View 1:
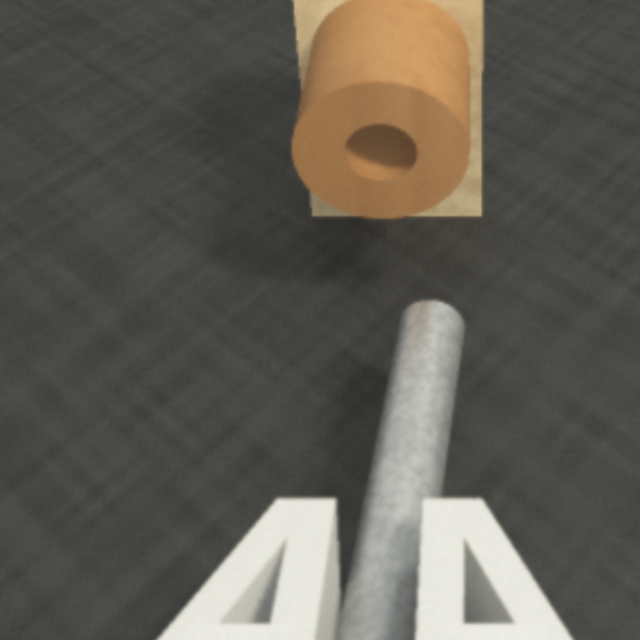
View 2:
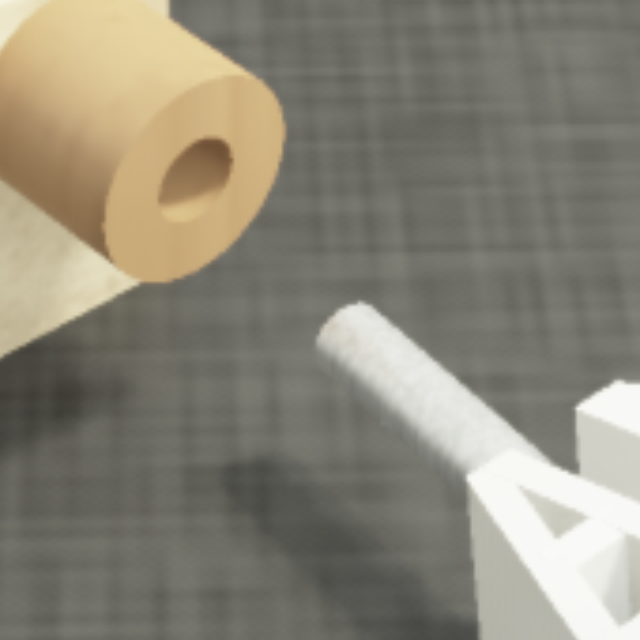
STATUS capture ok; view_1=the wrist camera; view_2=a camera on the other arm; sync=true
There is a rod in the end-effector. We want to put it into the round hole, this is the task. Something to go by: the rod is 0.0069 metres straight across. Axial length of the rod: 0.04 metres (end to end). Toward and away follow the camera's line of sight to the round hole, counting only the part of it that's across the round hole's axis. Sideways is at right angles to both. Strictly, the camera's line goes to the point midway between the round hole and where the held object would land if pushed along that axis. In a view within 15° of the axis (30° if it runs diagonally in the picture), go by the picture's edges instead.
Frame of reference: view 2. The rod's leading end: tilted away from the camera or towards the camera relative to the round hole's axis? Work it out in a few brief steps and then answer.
If it were straight, the rod would be seen about 57° from end-on
It's seen about 52° from end-on
Its rear end leans 57 - 52 = 5° towards the camera, so its leading end points away from the camera
Answer: Away

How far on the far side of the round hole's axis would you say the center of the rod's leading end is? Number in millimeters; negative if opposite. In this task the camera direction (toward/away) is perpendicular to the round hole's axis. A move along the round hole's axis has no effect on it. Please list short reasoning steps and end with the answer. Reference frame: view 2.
View 2: leading end at (341, 334), round hole at (195, 179)
View 1: leading end at (433, 319), round hole at (380, 152)
Let g be the gap along the axis, d the offset away from view 2's camera, and s the offset downward in view 2
s ≈ 3.3 mm
In view 2 it looks 18.0 mm out along the axis: 0.8 g + 0.6 d = 18.0
In view 1 it looks 7.4 mm across the axis (right is positive): 0.72 d - 0.69 s = 7.4
Solving: g = 12.4 mm, d = 13.4 mm
Answer: +13.4

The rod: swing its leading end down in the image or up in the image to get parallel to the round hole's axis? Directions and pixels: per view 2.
Down
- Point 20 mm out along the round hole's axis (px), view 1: (366, 291)
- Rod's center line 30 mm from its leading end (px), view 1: (386, 595)
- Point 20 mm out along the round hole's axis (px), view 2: (354, 293)
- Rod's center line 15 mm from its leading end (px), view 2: (448, 427)
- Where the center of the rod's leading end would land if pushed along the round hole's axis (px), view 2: (247, 265)
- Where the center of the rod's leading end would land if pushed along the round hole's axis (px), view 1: (436, 234)

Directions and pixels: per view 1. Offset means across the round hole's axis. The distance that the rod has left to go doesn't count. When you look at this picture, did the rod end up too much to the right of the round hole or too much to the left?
right

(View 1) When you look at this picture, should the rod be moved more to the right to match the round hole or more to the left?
left

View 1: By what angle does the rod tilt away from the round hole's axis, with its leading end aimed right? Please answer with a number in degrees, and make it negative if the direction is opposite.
+6

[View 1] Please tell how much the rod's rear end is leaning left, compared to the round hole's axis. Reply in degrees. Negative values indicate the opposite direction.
+6

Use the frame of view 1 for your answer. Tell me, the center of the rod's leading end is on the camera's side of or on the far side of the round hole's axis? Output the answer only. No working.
Far side

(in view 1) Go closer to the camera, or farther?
Closer.
